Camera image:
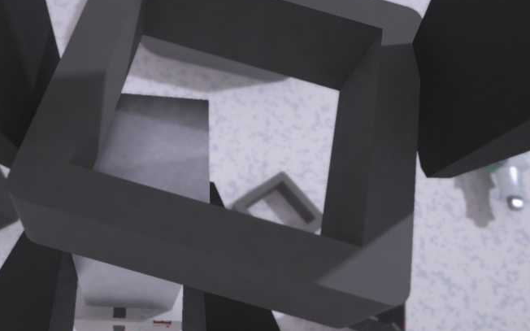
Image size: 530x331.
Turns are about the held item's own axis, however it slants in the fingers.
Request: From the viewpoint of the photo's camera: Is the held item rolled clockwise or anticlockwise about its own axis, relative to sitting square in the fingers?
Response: clockwise
